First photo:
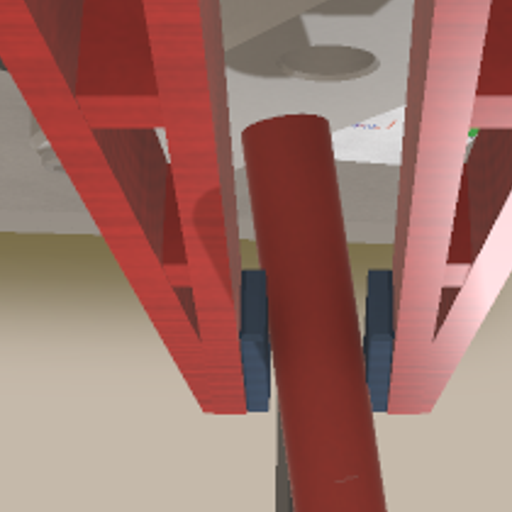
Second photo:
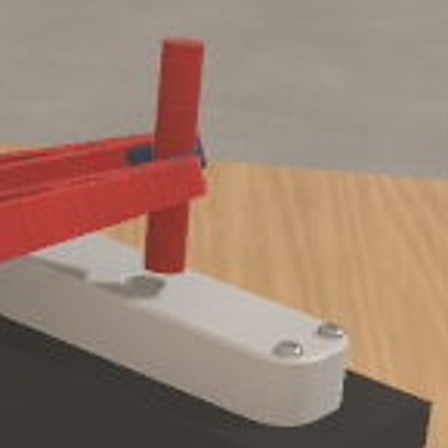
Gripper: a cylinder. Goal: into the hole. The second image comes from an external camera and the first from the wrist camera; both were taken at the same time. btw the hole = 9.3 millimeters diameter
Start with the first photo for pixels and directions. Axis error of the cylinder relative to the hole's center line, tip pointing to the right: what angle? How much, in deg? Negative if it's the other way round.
-8.2
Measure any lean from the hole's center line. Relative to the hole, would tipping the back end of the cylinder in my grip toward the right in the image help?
No
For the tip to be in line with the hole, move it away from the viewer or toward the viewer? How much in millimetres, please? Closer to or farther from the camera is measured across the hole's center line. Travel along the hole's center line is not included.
toward, 4 mm
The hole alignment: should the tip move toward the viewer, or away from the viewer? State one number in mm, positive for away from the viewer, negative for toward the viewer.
-4
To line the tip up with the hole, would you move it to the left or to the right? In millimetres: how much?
right, 4 mm
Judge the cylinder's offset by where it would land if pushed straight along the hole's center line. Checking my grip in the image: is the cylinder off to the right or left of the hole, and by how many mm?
Left, 4 mm
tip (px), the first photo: [285, 129]
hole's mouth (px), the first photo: [327, 64]
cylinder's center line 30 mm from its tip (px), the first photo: [327, 421]
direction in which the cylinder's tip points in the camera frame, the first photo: [-0.14, -0.98, 0.11]
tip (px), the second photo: [163, 268]
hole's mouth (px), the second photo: [142, 282]
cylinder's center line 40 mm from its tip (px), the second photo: [179, 87]
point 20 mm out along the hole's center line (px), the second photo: [150, 197]
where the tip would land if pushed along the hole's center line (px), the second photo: [161, 291]
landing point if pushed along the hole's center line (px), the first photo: [285, 78]
